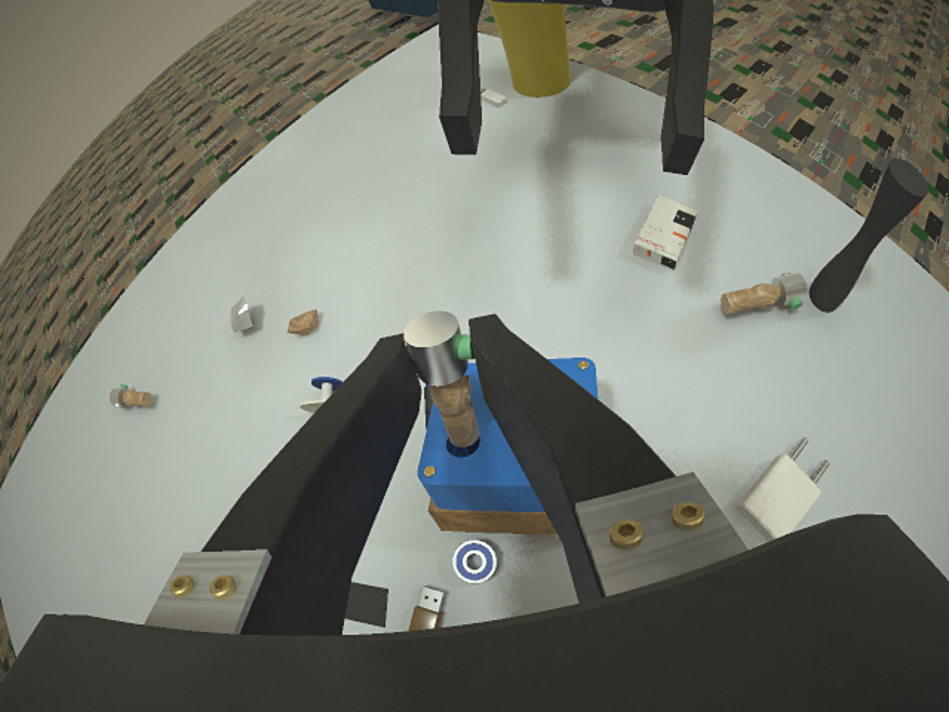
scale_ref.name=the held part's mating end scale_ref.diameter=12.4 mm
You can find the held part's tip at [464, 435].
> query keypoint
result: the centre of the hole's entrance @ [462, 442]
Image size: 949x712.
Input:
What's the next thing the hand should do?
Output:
Shift the held part 1.6 mm to the left and 1.1 mm nearer to the camera. Then push it straight in.

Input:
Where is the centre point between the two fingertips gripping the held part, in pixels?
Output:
[444, 356]

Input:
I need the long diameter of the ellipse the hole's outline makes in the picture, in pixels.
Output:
35 px

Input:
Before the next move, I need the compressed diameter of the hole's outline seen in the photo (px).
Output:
28 px

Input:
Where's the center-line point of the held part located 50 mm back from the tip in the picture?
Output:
[435, 342]

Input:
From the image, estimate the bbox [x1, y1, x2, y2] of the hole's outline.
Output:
[445, 428, 480, 457]

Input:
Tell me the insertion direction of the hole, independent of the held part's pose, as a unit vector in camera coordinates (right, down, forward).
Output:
[0.20, 0.69, 0.69]

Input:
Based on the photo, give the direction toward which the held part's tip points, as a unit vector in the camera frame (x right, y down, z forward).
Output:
[0.17, 0.72, 0.67]

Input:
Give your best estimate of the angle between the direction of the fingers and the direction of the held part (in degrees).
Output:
70 degrees

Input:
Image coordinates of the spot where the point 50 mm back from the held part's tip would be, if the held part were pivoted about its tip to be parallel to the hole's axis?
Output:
[431, 346]
